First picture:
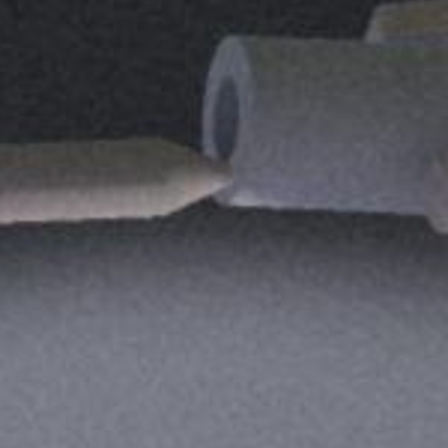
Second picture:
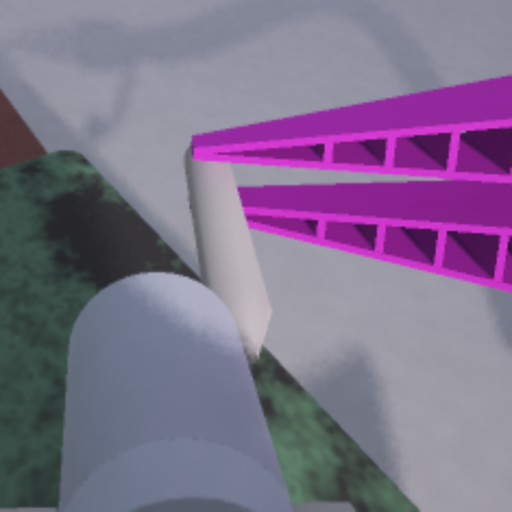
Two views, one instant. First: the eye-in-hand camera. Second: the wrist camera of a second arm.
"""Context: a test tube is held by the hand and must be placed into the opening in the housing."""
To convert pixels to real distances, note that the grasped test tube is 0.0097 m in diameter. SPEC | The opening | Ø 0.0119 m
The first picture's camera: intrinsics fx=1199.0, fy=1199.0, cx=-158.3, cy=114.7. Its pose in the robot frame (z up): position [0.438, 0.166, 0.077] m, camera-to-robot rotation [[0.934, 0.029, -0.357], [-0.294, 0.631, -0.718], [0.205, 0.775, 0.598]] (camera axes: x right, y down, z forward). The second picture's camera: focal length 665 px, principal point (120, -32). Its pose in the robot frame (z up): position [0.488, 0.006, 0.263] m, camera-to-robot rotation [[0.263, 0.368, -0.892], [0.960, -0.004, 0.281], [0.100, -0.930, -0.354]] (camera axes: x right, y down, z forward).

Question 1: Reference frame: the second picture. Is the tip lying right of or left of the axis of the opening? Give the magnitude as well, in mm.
right, 12.2 mm
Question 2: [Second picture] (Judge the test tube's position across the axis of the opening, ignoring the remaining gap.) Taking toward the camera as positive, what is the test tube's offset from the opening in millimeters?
-6.0 mm
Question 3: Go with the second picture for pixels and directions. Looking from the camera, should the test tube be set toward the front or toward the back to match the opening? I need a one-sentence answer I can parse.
It should be set toward the front.
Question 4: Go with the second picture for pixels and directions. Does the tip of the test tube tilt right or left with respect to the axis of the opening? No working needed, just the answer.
left
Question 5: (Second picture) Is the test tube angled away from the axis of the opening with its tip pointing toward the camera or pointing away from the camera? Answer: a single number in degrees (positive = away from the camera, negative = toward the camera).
4
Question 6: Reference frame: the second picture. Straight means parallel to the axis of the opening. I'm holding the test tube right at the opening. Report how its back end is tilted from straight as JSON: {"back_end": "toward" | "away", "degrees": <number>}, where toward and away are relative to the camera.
{"back_end": "toward", "degrees": 4}
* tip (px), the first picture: (230, 173)
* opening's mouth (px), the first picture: (226, 120)
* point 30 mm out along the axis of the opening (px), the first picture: (2, 109)
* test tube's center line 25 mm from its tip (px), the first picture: (29, 182)
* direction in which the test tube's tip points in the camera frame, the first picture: [1.00, -0.05, -0.04]
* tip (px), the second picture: (248, 358)
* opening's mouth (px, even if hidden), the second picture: (154, 351)
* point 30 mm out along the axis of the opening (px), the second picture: (140, 231)
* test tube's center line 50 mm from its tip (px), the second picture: (208, 171)
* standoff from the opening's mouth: 2.5 mm
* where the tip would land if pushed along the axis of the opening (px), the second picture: (252, 371)
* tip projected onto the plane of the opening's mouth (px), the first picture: (251, 174)
